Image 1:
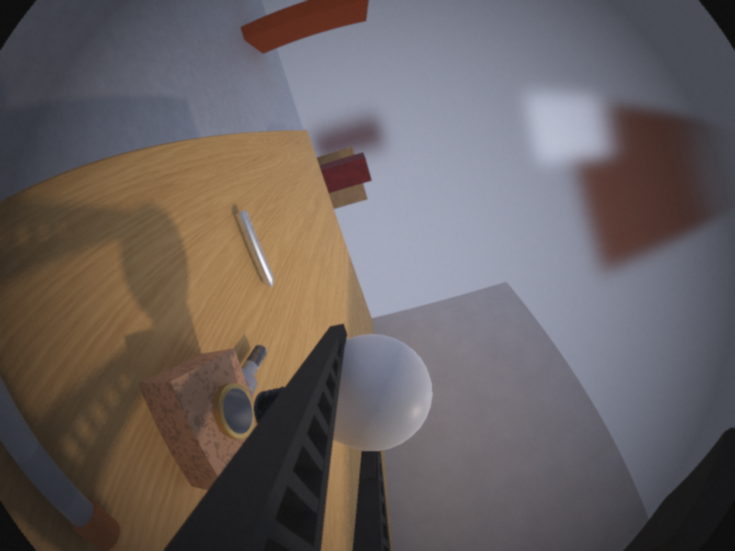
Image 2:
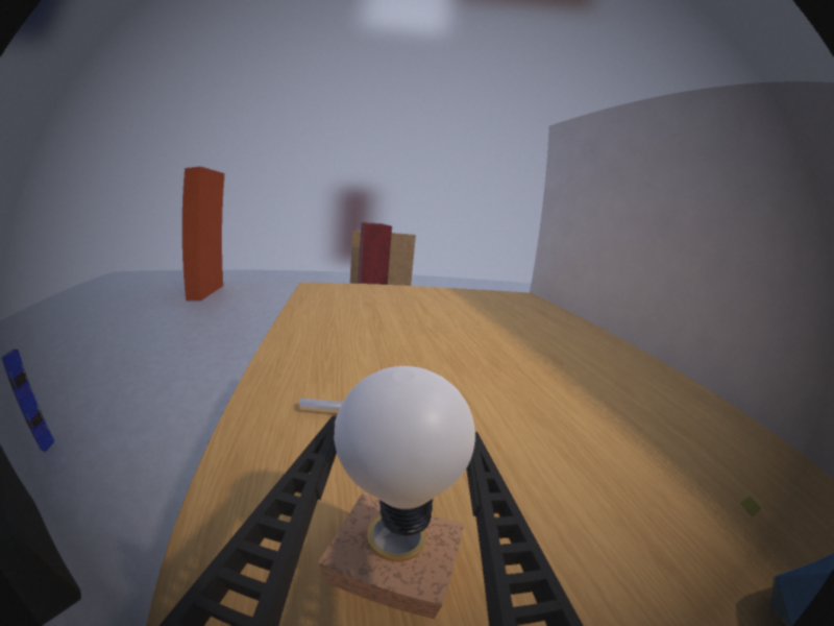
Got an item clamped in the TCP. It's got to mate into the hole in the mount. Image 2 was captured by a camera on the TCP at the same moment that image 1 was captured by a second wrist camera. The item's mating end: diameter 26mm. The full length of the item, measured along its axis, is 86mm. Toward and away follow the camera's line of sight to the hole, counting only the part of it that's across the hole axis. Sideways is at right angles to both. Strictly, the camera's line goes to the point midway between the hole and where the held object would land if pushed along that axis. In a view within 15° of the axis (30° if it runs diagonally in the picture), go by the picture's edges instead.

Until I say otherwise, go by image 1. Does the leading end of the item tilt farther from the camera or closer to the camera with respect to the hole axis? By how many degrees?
farther, 3°
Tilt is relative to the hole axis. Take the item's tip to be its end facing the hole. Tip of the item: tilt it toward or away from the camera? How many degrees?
Toward, 3°
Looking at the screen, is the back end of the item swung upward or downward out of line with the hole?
upward
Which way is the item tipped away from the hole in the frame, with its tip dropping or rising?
dropping
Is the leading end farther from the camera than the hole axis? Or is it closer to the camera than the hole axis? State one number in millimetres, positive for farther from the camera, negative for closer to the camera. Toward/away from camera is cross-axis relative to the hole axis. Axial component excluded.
3
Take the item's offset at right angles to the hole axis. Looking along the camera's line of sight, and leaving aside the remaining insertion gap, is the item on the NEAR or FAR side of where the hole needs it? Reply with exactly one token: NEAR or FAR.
FAR
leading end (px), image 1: (267, 413)
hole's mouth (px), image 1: (238, 410)
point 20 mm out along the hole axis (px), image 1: (268, 409)
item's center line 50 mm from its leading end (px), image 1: (354, 396)
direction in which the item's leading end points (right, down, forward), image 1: [-0.94, 0.33, 0.13]
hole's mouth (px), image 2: (396, 533)
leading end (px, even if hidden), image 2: (406, 517)
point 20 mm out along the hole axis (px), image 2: (399, 514)
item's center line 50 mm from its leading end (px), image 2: (404, 450)
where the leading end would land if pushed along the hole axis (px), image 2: (403, 533)
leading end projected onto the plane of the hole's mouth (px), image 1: (242, 414)
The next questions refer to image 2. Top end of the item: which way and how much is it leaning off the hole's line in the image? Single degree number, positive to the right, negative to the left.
-5°
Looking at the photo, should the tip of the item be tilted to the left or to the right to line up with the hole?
To the left.
